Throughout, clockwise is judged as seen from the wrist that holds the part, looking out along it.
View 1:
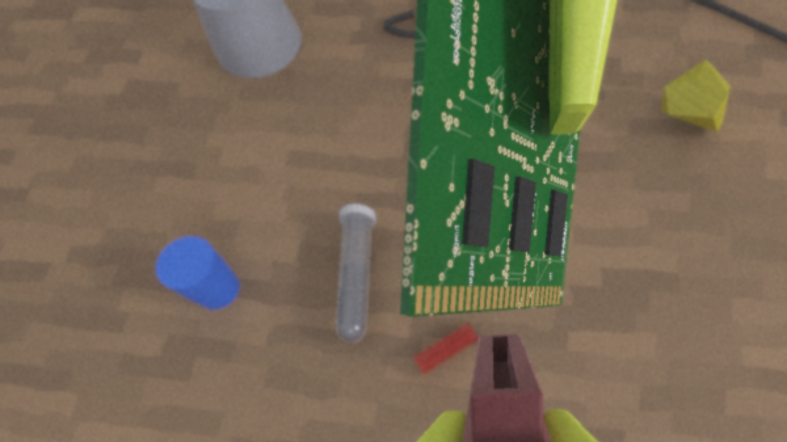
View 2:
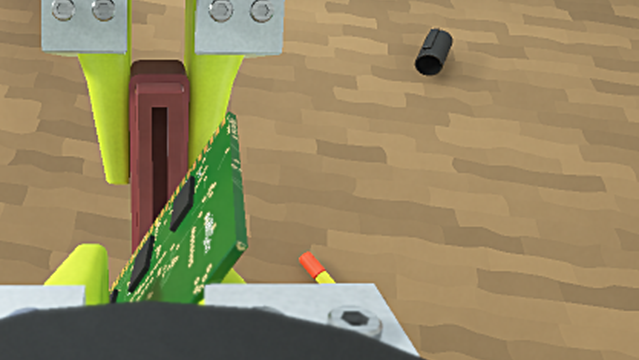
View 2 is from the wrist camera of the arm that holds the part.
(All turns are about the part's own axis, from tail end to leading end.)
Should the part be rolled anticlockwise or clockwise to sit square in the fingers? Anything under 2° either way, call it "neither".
anticlockwise
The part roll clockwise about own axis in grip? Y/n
yes
